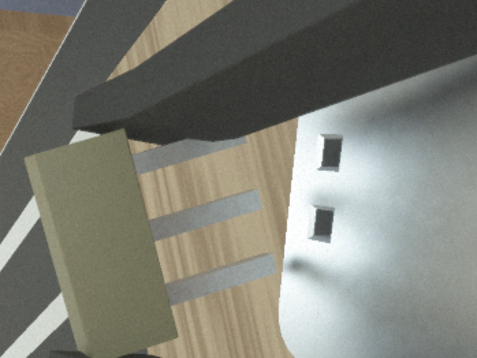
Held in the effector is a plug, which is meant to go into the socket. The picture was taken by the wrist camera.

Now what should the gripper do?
Swing the plug's rear end 17° up in the image and 12° toward the camera, pivoting on its leading end. Turn it 6° clockwise, as seen from its rear end. Move the plug 8 mm up in the image and 11 mm toward the camera. Then guide it straight in.
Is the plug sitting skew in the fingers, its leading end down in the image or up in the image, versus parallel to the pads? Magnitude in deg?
Up, 22°
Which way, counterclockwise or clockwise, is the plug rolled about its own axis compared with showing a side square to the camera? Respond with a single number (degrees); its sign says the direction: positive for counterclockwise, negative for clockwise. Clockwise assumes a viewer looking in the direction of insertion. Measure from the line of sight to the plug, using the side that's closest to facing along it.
-7
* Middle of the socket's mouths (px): [328, 152]
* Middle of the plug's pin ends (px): [256, 199]
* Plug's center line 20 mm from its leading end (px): [152, 230]
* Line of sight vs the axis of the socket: 50°
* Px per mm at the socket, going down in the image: 6.1
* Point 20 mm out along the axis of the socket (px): [228, 148]
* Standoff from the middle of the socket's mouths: 6 mm
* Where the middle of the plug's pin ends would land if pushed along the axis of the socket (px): [281, 199]
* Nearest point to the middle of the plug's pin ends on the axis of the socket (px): [300, 151]
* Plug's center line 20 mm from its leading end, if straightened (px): [158, 197]
